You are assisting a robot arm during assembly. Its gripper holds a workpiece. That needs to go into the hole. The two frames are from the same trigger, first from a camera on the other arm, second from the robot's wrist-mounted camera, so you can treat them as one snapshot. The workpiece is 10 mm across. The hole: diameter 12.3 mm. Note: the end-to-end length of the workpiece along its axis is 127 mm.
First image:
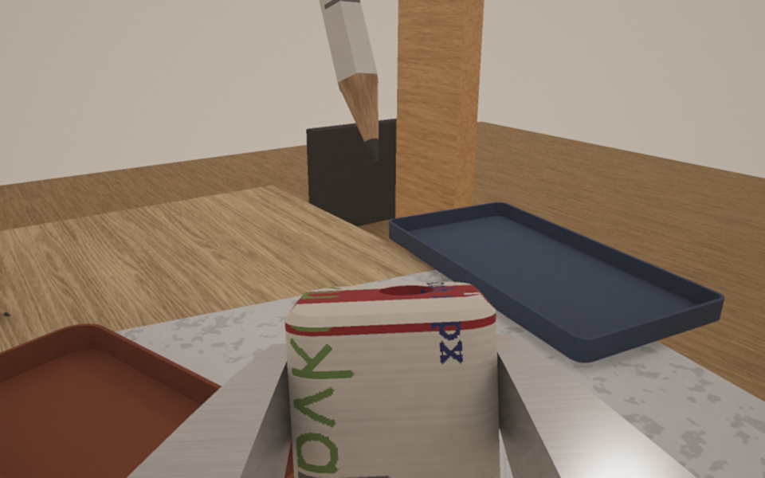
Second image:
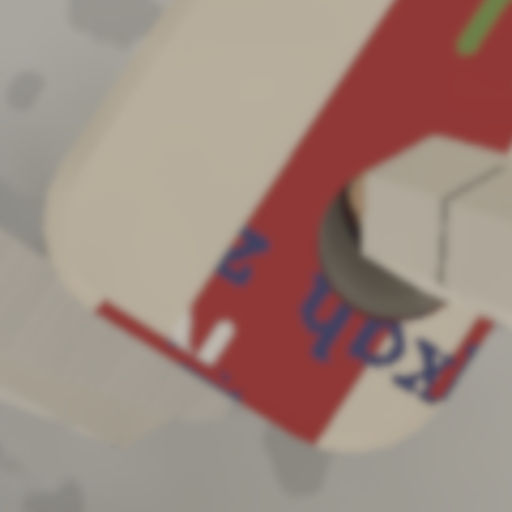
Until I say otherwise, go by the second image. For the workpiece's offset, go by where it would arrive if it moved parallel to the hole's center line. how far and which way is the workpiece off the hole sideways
1.9 mm left
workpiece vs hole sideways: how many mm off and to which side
1.9 mm, left
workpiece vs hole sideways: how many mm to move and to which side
1.9 mm, right
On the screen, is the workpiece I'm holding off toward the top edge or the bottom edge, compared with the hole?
top
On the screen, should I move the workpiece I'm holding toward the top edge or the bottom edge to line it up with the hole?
bottom
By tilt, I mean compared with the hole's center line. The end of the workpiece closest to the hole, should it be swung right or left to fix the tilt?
It should be swung right.
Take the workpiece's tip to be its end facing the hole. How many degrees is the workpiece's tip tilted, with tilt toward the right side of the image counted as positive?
-18°
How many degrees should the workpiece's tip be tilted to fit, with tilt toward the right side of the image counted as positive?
18°
